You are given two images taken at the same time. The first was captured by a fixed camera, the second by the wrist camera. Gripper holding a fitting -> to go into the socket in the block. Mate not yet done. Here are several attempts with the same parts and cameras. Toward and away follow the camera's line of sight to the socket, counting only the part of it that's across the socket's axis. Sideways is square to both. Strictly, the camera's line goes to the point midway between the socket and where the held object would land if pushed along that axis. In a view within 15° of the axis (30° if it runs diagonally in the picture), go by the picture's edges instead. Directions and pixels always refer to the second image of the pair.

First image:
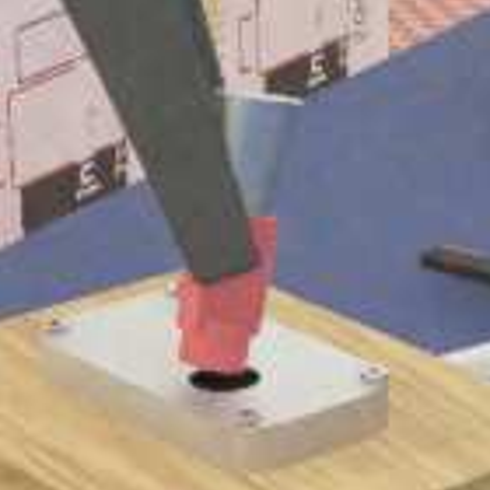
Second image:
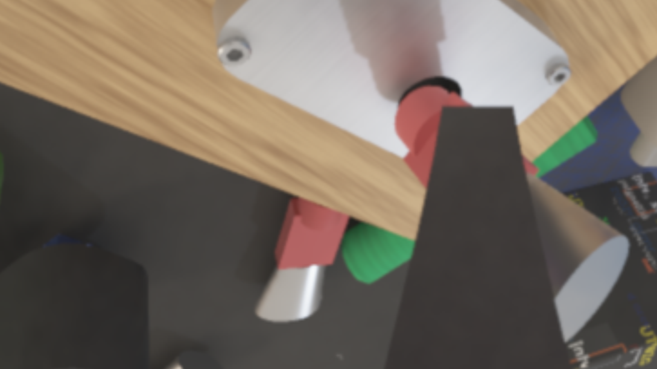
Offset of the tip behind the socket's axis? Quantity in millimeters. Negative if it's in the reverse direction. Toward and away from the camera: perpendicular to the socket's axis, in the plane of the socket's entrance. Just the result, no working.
-0.6
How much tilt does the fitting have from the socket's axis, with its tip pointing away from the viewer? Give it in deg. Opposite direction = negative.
9.6
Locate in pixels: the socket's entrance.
(430, 101)
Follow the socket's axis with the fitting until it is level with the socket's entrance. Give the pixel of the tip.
(418, 104)

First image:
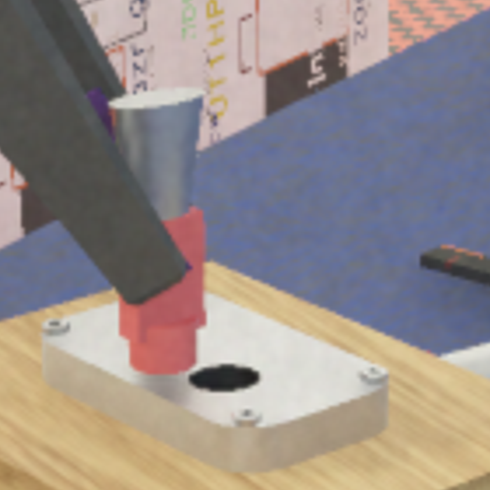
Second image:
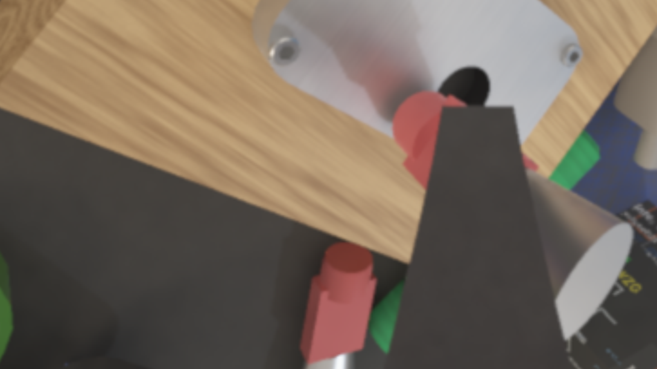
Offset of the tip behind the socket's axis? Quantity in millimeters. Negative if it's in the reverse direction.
-7.5
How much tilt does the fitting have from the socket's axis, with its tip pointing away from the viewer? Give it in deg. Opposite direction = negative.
2.1
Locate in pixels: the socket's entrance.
(462, 95)
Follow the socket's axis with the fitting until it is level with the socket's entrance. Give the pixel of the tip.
(414, 113)

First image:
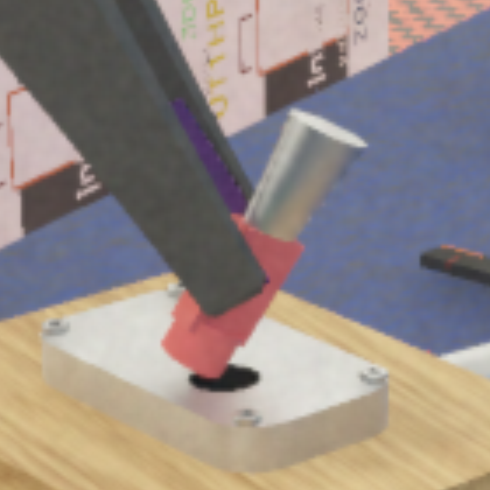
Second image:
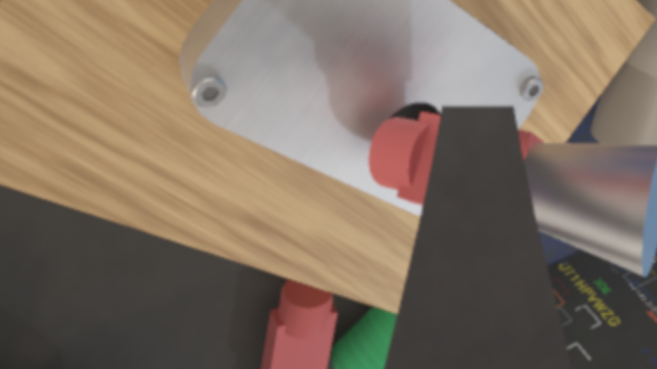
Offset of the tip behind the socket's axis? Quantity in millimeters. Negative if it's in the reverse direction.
-3.9
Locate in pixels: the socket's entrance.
(411, 133)
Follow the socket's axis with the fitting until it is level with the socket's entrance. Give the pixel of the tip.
(381, 142)

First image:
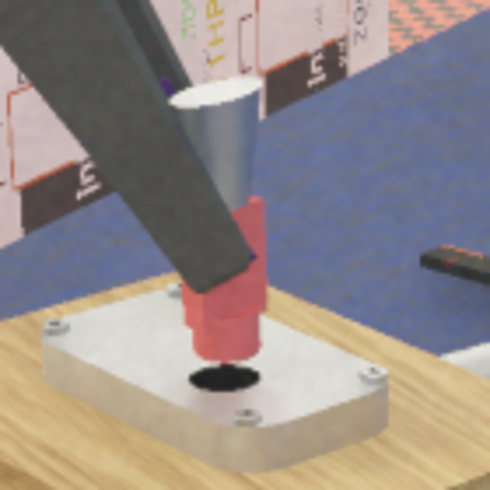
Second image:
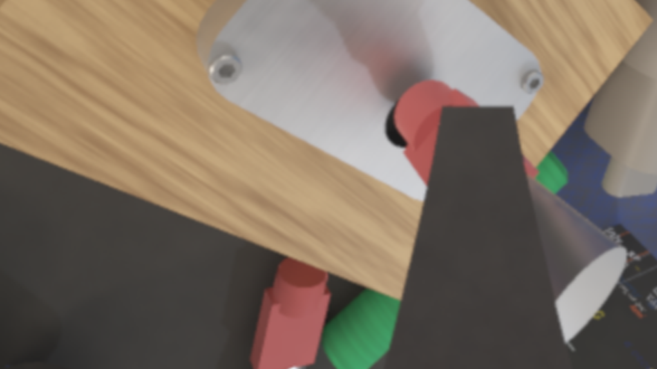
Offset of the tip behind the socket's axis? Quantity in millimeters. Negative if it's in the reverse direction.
-5.0
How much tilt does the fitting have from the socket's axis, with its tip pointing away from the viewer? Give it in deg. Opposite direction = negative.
-1.5
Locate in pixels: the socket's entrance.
(415, 119)
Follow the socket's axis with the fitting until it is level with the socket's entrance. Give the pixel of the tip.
(415, 97)
